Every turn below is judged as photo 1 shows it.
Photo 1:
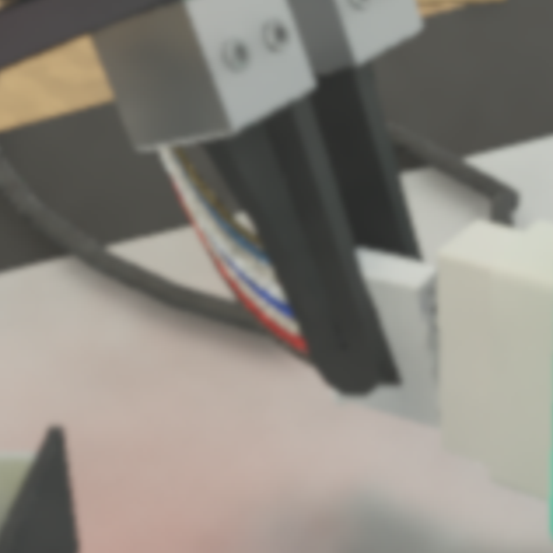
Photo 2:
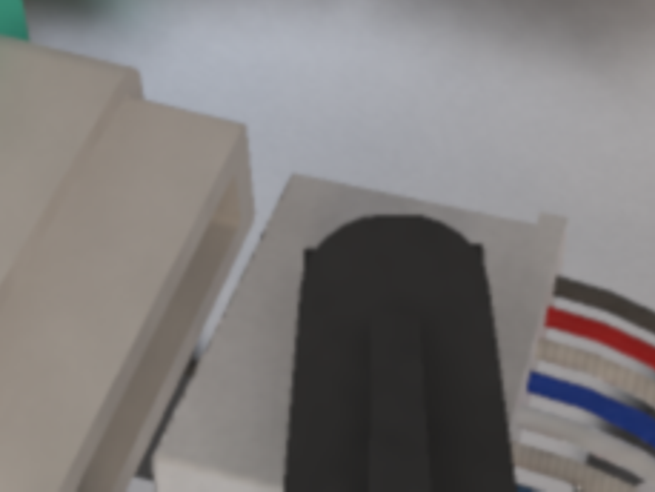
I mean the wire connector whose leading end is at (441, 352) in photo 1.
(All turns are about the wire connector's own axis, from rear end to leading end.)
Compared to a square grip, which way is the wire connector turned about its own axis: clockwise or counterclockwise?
counterclockwise

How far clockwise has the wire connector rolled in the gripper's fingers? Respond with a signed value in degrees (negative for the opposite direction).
-9
